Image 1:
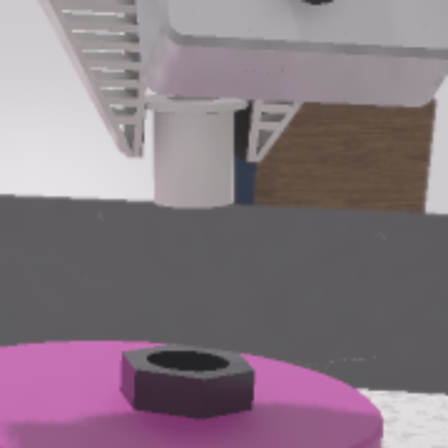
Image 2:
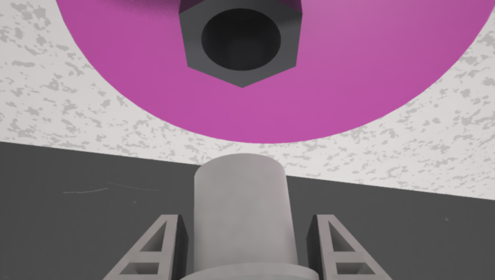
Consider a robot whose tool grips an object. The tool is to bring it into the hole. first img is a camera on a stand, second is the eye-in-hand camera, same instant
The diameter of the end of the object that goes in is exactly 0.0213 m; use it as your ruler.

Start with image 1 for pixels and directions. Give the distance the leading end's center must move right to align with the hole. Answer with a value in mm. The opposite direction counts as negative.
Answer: 1

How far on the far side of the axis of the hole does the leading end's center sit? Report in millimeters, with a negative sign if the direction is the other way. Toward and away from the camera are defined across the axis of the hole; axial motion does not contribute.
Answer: 4

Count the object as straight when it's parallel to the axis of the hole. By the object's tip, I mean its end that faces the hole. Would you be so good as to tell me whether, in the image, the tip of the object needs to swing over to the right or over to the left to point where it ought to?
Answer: It needs to swing 4° over to the left.

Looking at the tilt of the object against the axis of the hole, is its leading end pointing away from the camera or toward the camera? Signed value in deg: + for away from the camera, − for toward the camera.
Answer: 0

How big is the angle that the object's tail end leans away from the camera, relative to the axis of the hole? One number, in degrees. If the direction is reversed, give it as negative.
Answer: 0
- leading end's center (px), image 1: x=193, y=201
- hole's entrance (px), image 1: x=188, y=360
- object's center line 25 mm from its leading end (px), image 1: x=193, y=104
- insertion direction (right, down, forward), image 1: [-0.07, 0.92, 0.37]
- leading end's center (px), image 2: x=240, y=177
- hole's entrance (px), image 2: x=241, y=42
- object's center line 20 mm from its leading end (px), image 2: x=245, y=262
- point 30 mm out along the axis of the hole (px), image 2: x=240, y=124
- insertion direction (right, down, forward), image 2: [0.00, -0.81, 0.58]
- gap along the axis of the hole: 42 mm
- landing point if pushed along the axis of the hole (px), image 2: x=241, y=53
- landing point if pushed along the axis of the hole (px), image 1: x=184, y=356
